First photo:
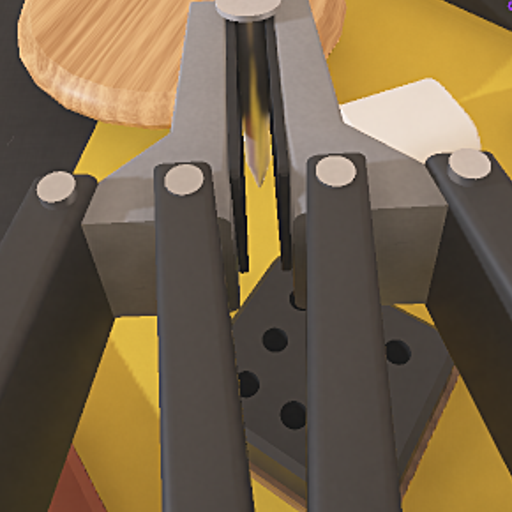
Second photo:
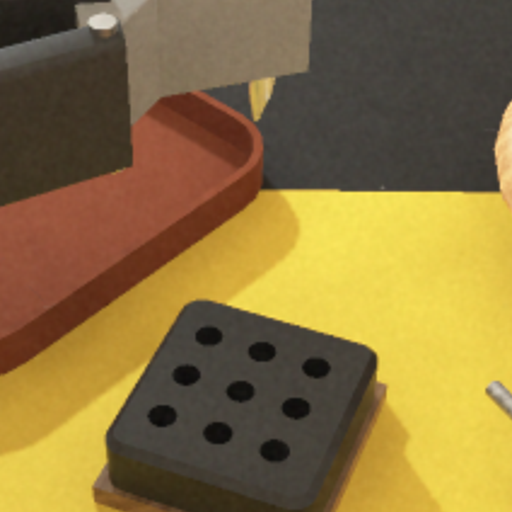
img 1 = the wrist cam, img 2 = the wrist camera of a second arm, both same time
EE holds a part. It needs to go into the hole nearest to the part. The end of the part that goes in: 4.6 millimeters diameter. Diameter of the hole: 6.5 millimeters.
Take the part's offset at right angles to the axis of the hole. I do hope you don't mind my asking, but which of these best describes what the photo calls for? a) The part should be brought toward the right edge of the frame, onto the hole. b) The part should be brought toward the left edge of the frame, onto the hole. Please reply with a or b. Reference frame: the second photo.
a
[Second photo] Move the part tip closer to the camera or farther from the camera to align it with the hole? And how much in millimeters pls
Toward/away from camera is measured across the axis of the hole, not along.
closer, 1 mm
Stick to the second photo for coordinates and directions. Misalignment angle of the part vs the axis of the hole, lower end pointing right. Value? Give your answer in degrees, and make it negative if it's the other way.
-7
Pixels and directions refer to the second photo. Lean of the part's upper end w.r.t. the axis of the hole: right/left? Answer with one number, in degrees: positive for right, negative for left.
7
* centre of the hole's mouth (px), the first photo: [275, 339]
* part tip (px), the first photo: [259, 186]
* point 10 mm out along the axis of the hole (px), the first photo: [274, 319]
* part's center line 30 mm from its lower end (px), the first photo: [251, 51]
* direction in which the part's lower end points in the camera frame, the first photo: [0.08, 0.81, 0.58]
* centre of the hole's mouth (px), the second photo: [262, 351]
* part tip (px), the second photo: [255, 120]
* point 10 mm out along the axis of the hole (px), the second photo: [262, 320]
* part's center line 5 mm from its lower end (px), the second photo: [258, 99]
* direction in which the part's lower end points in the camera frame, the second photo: [-0.13, 0.68, 0.72]
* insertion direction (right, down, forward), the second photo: [0.00, 0.67, 0.75]
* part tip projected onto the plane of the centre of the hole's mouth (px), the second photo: [251, 349]
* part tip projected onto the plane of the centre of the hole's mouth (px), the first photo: [270, 349]
